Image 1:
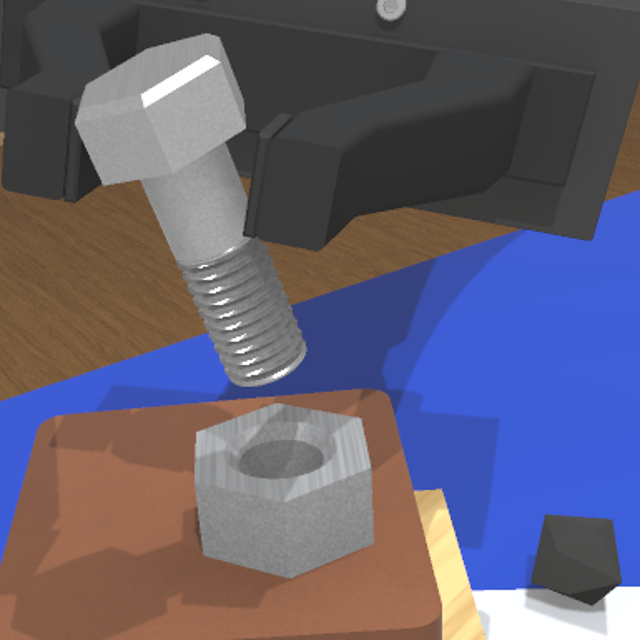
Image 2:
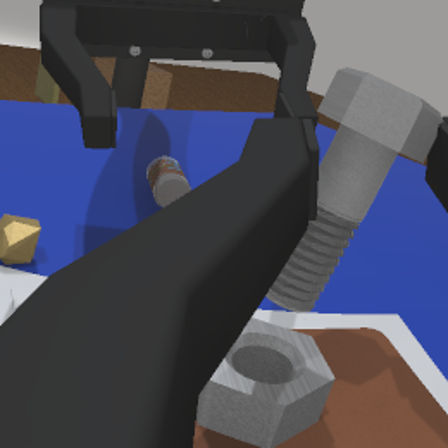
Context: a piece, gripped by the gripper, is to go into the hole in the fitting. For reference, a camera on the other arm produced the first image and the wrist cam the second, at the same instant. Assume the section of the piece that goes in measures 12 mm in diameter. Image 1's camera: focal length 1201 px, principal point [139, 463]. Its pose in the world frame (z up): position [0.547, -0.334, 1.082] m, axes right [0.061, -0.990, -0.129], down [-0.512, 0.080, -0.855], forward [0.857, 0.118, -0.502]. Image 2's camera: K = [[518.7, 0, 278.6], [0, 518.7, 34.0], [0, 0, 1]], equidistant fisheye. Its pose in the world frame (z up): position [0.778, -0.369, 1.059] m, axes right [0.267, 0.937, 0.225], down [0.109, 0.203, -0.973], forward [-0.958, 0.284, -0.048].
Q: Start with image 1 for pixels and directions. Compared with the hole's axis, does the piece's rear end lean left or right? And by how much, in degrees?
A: 16 deg left
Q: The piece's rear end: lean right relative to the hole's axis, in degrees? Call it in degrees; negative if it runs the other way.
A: -16
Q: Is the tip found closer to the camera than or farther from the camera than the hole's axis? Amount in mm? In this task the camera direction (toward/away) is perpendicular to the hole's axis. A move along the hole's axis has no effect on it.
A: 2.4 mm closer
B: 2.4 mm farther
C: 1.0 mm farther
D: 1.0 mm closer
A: D
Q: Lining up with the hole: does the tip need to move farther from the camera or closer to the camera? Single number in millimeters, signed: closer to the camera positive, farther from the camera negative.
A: -1.0
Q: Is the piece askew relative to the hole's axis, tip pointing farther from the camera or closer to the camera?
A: Farther
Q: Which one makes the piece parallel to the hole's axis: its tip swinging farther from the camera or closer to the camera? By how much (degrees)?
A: 4 deg closer
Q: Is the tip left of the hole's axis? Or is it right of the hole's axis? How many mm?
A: 0.7 mm left
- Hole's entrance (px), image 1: [279, 449]
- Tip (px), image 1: [267, 363]
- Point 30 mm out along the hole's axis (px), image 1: [263, 254]
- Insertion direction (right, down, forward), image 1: [0.13, 0.86, 0.50]
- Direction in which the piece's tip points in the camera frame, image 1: [0.40, 0.77, 0.50]
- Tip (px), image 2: [283, 296]
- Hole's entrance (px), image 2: [264, 357]
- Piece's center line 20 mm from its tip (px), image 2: [334, 206]
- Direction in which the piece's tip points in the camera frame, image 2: [-0.45, 0.89, -0.09]
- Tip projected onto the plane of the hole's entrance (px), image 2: [266, 353]
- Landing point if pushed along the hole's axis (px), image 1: [275, 453]
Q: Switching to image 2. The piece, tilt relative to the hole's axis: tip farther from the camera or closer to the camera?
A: Closer
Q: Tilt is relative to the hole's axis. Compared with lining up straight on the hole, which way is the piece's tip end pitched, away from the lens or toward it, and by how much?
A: Toward the lens, 10°
